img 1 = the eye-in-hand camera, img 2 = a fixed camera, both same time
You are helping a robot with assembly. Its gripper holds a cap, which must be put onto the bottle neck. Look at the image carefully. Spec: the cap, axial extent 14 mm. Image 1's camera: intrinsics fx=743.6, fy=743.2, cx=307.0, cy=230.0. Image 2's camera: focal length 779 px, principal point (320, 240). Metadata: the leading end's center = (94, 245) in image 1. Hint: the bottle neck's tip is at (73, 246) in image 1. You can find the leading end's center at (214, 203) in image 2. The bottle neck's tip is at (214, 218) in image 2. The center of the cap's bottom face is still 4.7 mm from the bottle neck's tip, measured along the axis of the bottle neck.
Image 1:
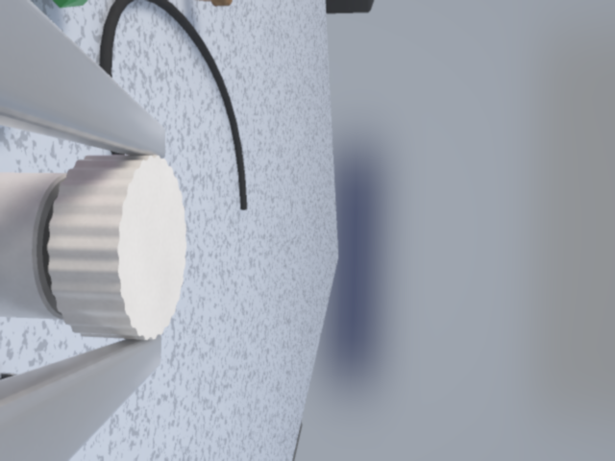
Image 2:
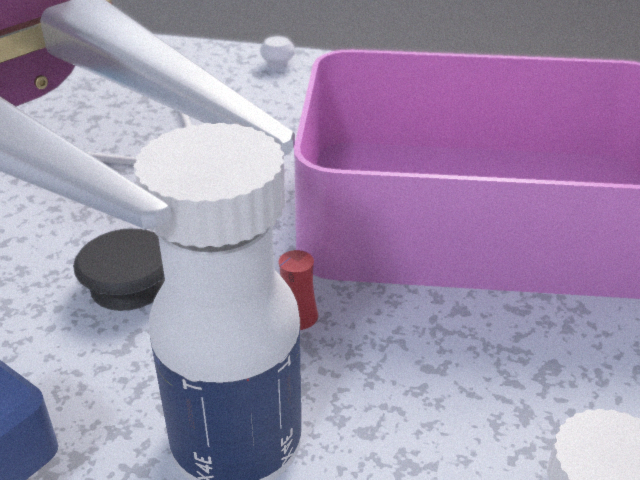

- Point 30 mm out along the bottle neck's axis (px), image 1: (207, 249)
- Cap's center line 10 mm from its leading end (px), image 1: (138, 246)
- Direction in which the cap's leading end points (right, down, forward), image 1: [-0.99, -0.02, 0.17]
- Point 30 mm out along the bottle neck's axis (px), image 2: (205, 121)
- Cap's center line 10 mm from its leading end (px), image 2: (210, 172)
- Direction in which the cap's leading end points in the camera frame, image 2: [0.00, 0.79, 0.61]
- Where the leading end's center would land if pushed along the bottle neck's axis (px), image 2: (215, 217)
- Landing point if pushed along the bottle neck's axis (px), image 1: (73, 245)
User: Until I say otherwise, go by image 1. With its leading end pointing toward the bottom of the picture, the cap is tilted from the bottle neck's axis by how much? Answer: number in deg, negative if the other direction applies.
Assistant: 0
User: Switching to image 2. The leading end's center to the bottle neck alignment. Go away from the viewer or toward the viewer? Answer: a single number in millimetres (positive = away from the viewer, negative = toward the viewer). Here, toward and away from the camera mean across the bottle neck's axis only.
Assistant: 0
